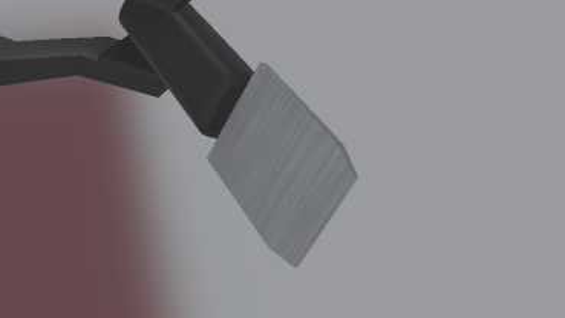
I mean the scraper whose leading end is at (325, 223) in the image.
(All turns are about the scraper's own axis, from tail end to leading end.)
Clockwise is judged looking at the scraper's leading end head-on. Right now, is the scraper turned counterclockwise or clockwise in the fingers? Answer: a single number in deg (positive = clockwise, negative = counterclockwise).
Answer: 17
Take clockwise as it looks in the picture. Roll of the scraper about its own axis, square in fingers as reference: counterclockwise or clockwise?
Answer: Clockwise
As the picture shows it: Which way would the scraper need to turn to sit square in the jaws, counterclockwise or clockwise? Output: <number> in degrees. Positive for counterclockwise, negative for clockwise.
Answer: 17
